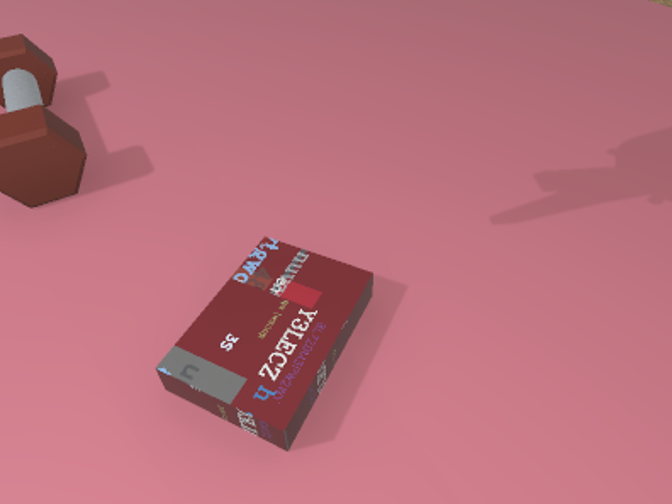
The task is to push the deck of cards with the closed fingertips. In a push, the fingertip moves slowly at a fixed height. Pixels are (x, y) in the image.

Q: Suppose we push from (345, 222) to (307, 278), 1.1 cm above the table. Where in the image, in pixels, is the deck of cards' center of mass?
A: (274, 328)

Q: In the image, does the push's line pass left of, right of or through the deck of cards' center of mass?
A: Through it

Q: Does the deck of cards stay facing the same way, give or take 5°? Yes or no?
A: Yes
